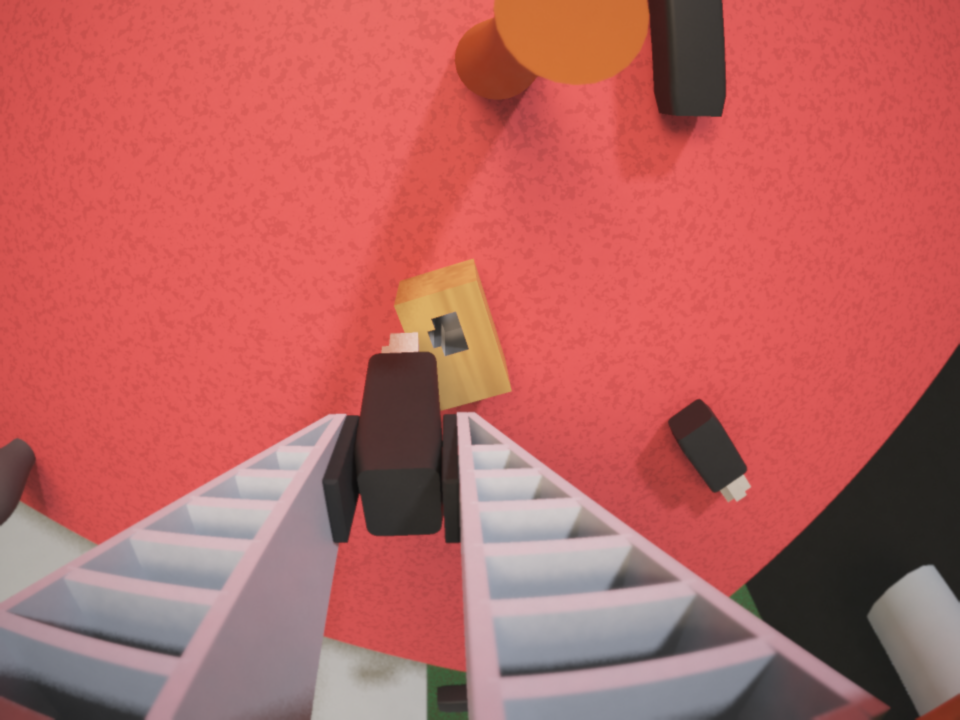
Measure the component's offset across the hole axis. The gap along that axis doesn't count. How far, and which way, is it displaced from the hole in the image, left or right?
11.2 mm left
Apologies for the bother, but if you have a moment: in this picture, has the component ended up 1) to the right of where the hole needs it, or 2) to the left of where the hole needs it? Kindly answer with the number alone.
2
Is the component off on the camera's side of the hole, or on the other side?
the camera's side
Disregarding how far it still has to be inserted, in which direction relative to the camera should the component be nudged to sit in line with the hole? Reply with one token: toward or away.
away
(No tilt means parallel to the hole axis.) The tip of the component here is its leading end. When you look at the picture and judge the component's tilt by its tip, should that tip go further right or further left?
The tip should go further right.
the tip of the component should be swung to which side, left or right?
right
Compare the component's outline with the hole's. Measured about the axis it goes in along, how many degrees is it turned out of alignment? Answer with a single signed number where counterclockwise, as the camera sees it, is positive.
-17 degrees
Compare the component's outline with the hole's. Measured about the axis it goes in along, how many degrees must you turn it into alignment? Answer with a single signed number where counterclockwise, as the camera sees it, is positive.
+17 degrees
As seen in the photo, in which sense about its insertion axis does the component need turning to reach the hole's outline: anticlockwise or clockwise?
anticlockwise
